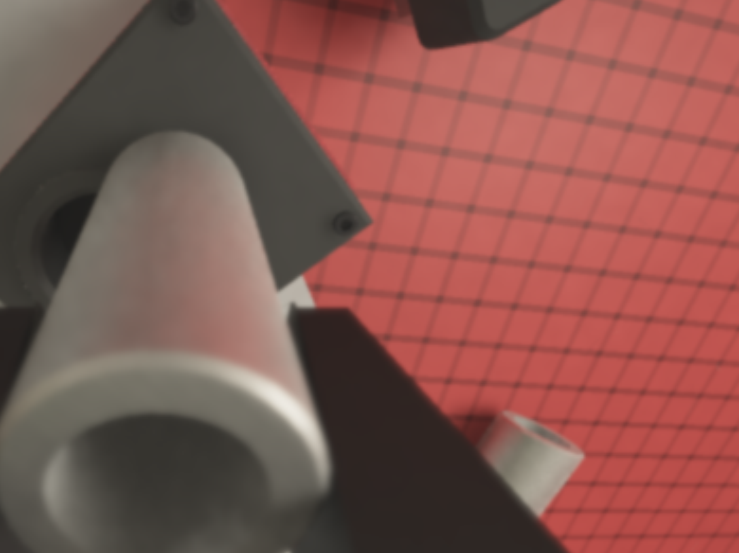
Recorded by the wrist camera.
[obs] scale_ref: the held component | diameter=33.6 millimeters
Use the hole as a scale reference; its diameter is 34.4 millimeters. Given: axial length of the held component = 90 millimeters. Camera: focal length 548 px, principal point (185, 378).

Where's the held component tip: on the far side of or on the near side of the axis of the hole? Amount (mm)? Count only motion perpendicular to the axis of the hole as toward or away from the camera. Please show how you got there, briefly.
Tip at (174, 208), hole at (106, 262)
Gap along the axis ≈ 3.4 mm
Pushed straight in, it lands at (174, 203)
Its miss has a component of 75.5 px to the near side
Scale that way ≈ 3.84 px/mm
Offset = 75.5 / 3.84 = 19.7 mm
Answer: 19.7 mm to the near side
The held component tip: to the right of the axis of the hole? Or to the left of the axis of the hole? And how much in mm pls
12.7 mm right
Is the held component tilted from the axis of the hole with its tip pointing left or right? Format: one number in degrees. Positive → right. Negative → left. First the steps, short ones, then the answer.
Tip at (174, 208)
50 mm back along its center line: (168, 309)
If it were straight, that would be at (160, 316)
The difference has a component of 6.1 px right
At about 6.29 px/mm, that's 6.1 / 6.29 = 1.0 mm
Its tail end leans asin(1.0 / 50) = 1° that way, so its tip points left
Answer: -1
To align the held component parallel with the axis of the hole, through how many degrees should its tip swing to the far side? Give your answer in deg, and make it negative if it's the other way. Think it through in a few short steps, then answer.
If it were straight, the held component would be seen about 19° from end-on
It's seen about 18° from end-on
Its tail end leans 19 - 18 = 1° to the near side, so its tip points to the far side
Answer: -1
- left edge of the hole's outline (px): (39, 244)
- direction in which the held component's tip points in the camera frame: [0.00, -0.57, 0.82]
